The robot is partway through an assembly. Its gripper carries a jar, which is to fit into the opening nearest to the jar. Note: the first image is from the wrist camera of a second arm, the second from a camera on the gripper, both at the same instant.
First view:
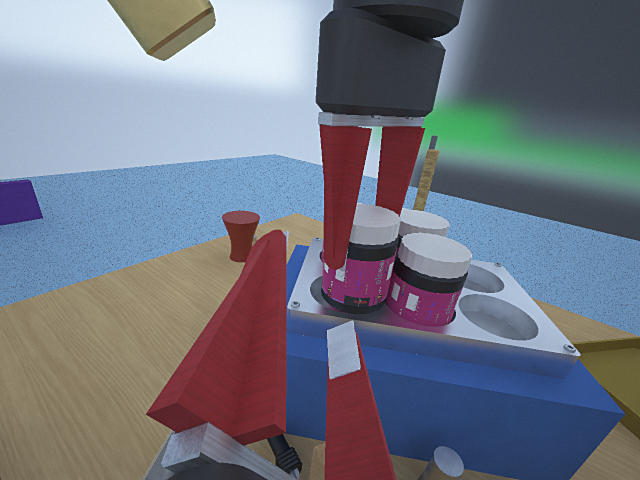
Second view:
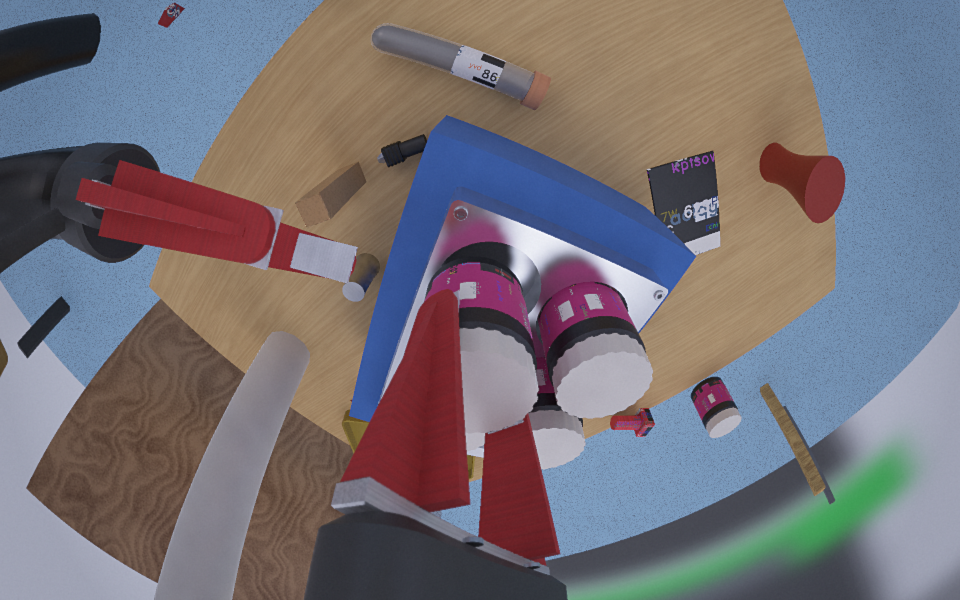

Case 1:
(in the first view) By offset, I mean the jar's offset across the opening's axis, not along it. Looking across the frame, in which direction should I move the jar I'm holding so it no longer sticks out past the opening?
To the left.
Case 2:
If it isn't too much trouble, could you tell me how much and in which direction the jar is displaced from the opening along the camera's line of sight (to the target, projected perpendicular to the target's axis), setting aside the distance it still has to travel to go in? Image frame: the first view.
4.4 mm toward the camera
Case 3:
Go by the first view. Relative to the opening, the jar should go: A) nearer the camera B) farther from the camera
B
